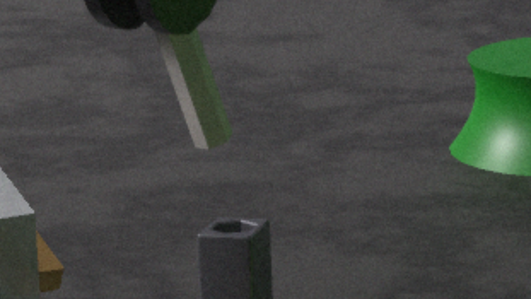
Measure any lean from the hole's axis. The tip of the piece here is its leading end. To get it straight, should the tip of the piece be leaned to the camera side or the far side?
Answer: Lean it 12° to the camera side.
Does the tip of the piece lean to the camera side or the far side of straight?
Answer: It leans to the far side, by 12°.
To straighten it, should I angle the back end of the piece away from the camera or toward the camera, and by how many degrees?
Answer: Away from the camera, 12 degrees
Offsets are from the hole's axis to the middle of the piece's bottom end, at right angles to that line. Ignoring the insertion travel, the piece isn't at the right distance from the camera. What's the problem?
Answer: It's too close to the camera.
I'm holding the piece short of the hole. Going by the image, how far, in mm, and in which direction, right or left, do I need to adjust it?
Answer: 3.1 mm, right
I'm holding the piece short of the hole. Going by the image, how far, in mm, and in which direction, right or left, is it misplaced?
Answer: 3.1 mm, left
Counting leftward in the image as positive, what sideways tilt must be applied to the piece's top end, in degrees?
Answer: -15°
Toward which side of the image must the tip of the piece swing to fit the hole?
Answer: Left
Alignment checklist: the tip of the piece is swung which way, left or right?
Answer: right
